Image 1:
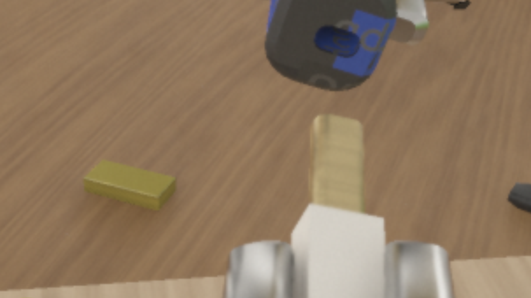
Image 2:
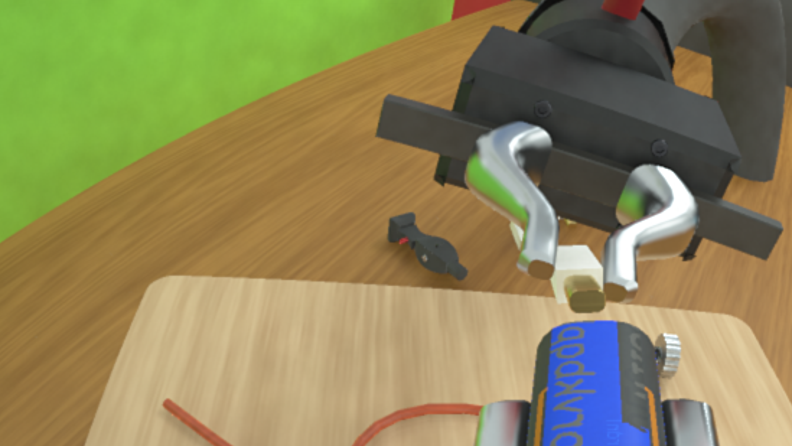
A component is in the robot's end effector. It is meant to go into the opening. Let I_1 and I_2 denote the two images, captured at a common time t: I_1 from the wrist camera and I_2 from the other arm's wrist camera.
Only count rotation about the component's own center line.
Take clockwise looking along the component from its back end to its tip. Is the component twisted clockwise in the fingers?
yes
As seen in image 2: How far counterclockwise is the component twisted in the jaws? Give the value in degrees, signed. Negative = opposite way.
20.0
